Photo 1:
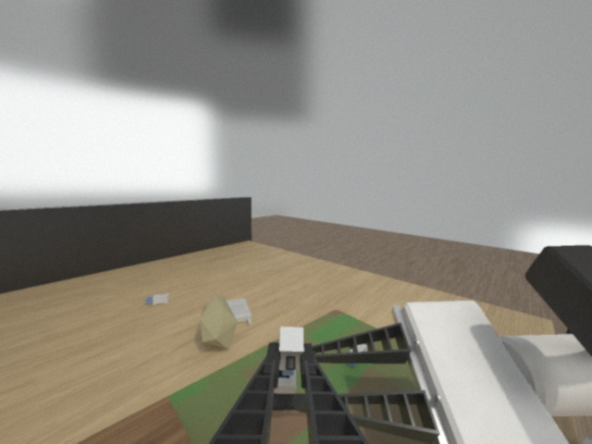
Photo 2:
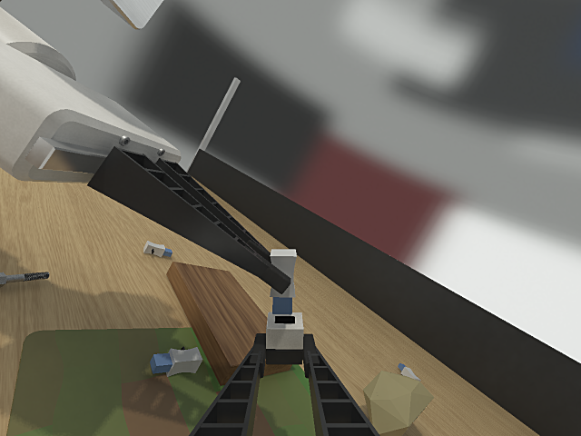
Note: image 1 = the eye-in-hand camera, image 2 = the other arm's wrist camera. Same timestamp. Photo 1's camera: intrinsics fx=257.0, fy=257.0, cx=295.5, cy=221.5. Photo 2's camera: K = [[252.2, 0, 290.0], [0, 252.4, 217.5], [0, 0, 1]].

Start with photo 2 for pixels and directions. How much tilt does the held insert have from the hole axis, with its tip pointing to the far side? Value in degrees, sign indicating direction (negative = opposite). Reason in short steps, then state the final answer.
Tip at [282, 311]
30 mm back along its center line: [283, 260]
If it were straight, that would be at [283, 261]
The difference has a component of 0.7 px to the far side
At about 0.65 px/mm, that's 0.7 / 0.65 = 1.1 mm
Its tail end leans asin(1.1 / 30) = 2° that way, so its tip points to the near side
Answer: -2
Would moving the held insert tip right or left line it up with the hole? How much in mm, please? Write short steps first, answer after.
Tip at [282, 311], hole at [284, 319]
Gap along the axis ≈ 6.4 mm
Pushed straight in, it lands at [282, 321]
Its miss has a component of 2.8 px left
Scale that way ≈ 1.73 px/mm
Offset = 2.8 / 1.73 = 1.6 mm
Answer: right, 1.6 mm
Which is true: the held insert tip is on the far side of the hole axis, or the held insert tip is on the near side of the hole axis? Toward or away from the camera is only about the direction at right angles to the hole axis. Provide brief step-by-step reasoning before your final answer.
Photo 2: tip at [282, 311], hole at [284, 319]
Photo 1: tip at [288, 366], hole at [284, 368]
Let g be the gap along the axis, d the offset away from photo 2's camera, and s the offset to the right in photo 2
s ≈ -1.6 mm
In photo 2 it looks 4.3 mm out along the axis: 0.84 g + 0.54 d = 4.3
In photo 1 it looks 2.2 mm across the axis (right is positive): -0.99 d - 0.16 s = 2.2
Solving: g = 6.4 mm, d = -2.0 mm
Answer: near side
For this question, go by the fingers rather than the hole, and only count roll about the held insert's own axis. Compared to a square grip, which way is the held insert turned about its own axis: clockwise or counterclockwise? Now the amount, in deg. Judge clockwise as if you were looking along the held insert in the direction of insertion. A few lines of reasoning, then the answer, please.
Across its tip, its midline runs from [273, 311] to [291, 311]
Square in the fingers, that would run from [273, 311] to [291, 311]
So it's rolled about 0°
Answer: 0 degrees
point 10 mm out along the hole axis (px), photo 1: [285, 361]
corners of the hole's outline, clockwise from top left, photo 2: [275, 316], [294, 316], [294, 323], [275, 323]
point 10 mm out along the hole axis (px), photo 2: [285, 303]
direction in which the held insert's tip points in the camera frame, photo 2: [-0.02, 0.99, 0.15]
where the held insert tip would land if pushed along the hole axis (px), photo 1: [287, 371]
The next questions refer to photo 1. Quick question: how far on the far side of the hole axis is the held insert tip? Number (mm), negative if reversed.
-1.3
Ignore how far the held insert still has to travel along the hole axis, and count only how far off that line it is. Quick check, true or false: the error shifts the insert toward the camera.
True
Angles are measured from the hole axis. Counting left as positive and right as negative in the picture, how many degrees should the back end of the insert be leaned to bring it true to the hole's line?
-2°
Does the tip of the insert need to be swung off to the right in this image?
No.
